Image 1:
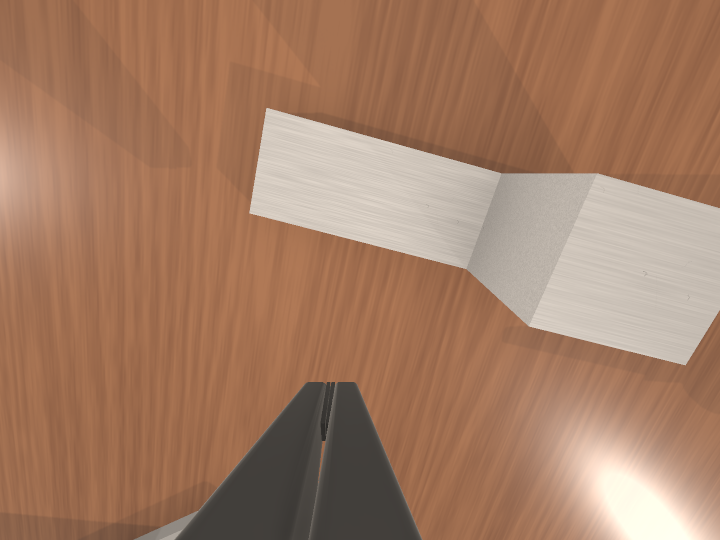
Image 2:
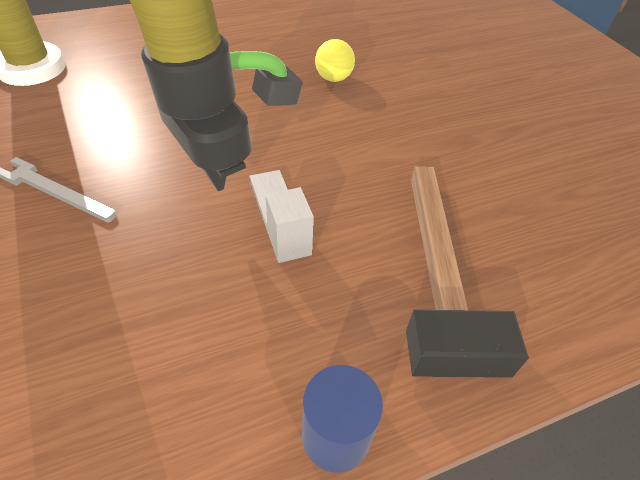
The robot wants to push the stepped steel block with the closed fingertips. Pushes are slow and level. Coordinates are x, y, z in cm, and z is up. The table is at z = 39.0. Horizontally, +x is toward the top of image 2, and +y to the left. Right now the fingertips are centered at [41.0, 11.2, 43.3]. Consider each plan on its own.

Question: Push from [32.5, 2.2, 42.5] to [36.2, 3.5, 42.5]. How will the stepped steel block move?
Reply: It slides along with almost no turn.

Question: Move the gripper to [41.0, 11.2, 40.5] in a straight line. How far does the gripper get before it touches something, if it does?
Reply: All the way

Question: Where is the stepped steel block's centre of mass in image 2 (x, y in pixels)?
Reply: [285, 218]

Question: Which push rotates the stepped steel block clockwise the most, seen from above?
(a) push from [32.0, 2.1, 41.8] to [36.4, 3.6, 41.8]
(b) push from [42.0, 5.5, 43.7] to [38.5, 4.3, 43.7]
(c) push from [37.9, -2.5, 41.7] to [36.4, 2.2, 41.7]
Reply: (c)

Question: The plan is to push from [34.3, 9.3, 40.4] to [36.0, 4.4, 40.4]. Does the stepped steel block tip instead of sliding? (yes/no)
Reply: no

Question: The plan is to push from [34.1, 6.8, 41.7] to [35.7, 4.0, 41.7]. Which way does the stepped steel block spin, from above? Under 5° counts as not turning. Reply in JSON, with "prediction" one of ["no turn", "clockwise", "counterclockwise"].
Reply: {"prediction": "counterclockwise"}

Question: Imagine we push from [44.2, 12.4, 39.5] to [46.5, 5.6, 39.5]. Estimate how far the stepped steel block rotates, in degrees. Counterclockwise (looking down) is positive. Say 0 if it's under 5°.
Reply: -23

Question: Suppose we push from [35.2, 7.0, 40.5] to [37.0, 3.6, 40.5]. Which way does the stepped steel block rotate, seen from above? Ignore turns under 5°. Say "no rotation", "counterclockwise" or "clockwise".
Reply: counterclockwise

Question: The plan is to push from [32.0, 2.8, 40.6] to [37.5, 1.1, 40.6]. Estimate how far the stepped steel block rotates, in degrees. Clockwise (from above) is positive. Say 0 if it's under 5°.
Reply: -25

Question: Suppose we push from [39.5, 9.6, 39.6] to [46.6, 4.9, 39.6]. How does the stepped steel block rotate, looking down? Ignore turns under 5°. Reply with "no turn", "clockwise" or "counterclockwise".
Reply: clockwise
